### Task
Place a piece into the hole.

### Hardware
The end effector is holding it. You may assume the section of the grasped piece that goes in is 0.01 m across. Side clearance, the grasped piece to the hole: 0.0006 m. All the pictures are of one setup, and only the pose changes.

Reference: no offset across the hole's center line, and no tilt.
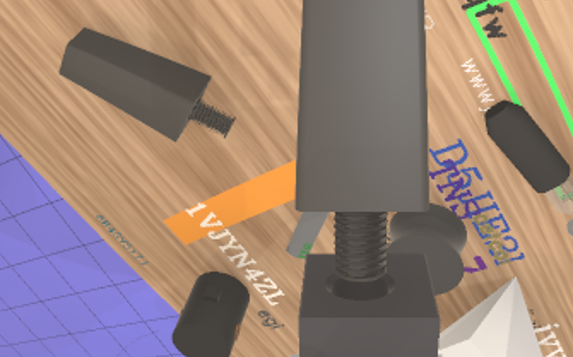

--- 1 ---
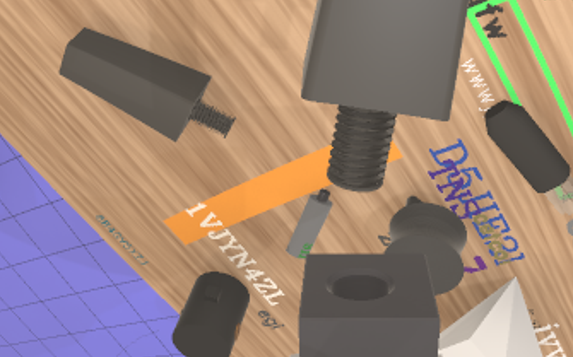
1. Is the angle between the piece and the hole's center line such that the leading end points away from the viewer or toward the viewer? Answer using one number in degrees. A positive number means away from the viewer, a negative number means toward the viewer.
5
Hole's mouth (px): (360, 283)
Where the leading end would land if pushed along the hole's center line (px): (353, 295)

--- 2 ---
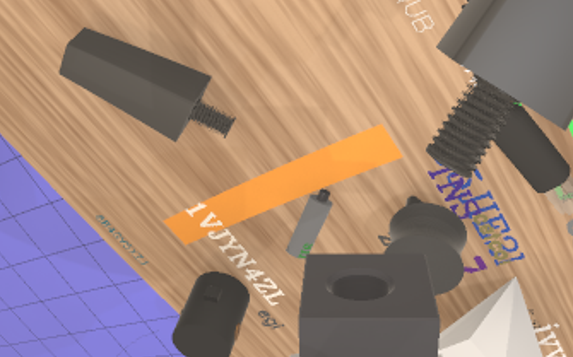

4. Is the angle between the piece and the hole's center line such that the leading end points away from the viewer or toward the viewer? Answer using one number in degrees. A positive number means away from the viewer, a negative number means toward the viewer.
-6
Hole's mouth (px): (360, 283)
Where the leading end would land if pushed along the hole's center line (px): (440, 281)

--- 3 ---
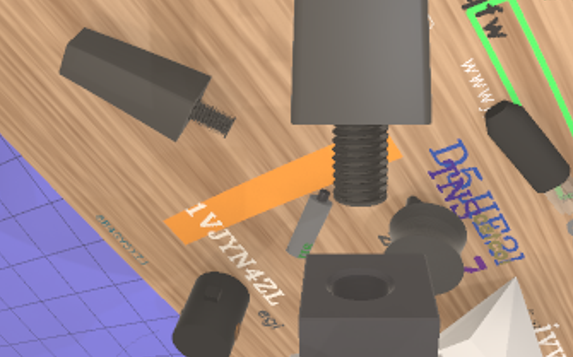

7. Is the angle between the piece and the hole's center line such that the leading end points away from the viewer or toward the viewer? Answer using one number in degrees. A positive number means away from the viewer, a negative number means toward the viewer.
0
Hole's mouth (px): (360, 283)
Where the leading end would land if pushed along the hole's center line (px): (359, 283)

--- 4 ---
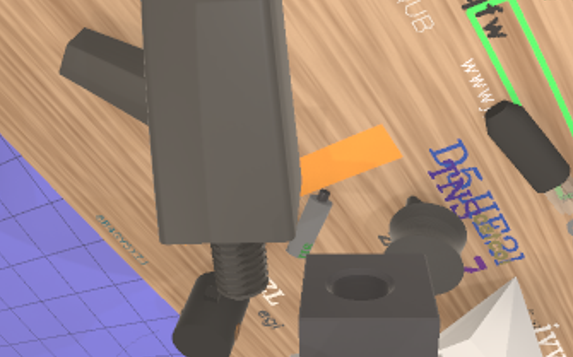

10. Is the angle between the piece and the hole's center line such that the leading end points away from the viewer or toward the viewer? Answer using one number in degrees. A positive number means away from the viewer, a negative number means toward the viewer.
9
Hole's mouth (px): (360, 283)
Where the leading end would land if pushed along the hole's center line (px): (243, 293)

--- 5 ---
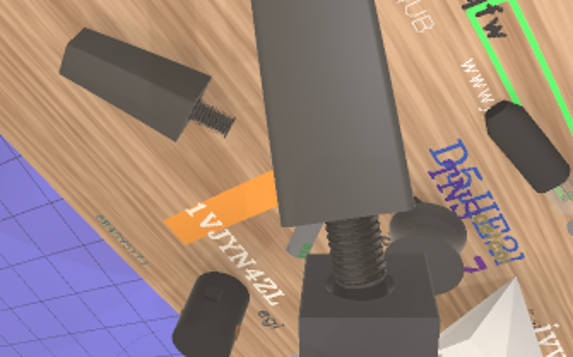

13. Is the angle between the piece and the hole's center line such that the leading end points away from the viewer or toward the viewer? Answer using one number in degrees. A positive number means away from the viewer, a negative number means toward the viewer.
0
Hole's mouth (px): (360, 283)
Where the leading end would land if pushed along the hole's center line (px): (360, 287)

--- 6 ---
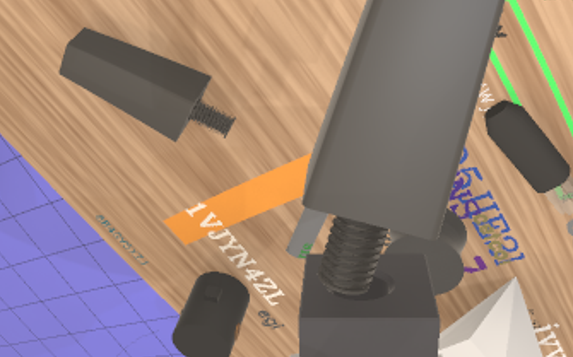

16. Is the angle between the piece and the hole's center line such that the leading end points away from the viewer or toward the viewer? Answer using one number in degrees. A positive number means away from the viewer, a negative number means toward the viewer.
0
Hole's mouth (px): (360, 283)
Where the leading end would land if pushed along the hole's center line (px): (343, 299)
